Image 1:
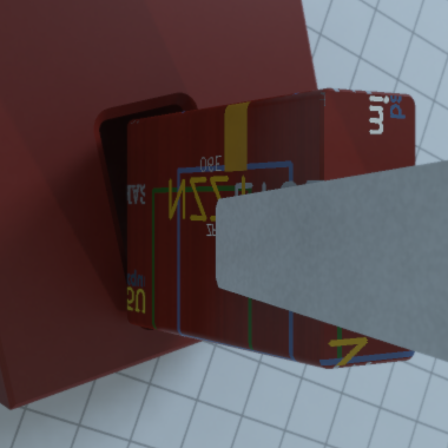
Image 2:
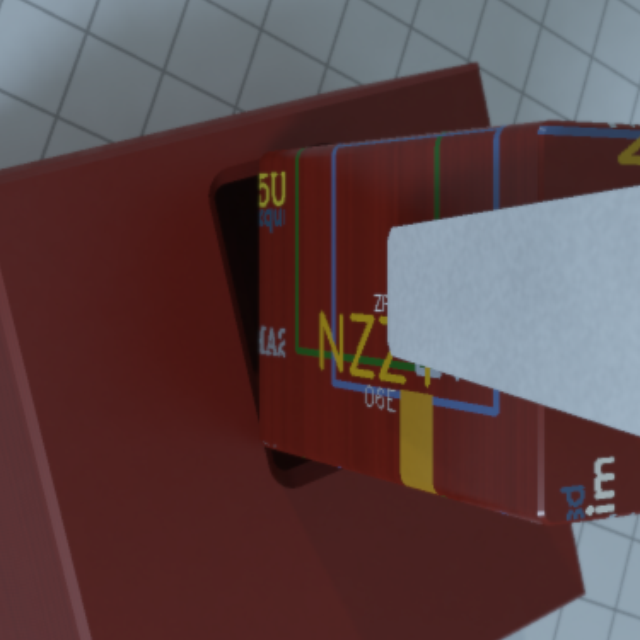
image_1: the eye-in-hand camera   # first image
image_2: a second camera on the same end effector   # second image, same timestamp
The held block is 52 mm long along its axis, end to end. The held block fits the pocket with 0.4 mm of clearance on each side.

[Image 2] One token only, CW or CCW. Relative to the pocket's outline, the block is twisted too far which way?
CW
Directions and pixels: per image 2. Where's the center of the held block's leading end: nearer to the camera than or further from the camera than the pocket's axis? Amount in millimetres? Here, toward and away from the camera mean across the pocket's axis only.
Further, 0.2 mm
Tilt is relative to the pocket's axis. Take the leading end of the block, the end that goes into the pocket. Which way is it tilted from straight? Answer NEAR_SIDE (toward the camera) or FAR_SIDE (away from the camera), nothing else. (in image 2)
FAR_SIDE
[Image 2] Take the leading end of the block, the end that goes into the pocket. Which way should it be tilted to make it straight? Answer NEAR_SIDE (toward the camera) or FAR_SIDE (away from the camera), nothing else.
NEAR_SIDE
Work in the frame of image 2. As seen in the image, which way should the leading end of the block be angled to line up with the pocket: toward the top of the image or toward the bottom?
bottom
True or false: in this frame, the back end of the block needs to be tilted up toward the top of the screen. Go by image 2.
True
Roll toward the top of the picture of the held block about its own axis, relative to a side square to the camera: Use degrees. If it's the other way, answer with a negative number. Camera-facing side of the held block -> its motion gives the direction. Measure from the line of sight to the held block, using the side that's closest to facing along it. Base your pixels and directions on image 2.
-5.0
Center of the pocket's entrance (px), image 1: [166, 210]
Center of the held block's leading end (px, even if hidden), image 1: [166, 221]
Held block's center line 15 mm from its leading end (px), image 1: [213, 223]
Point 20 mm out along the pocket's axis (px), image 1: [223, 214]
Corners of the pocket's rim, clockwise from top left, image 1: [101, 121], [187, 101], [226, 294], [144, 322]
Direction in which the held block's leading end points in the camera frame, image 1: [-0.47, 0.00, 0.88]
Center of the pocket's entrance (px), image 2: [310, 313]
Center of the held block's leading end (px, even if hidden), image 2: [316, 298]
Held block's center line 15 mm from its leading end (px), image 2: [383, 303]
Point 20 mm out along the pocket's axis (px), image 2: [408, 318]
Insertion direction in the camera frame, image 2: [-0.52, 0.02, 0.86]
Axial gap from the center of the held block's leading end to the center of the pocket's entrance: 1.0 mm
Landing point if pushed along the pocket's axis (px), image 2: [312, 298]
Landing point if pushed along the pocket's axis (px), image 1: [164, 221]
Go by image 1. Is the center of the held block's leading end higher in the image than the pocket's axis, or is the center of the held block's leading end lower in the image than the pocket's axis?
Lower
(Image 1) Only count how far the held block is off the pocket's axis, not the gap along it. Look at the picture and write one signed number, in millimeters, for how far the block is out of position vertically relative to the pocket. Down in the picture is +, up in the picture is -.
+2.0 mm
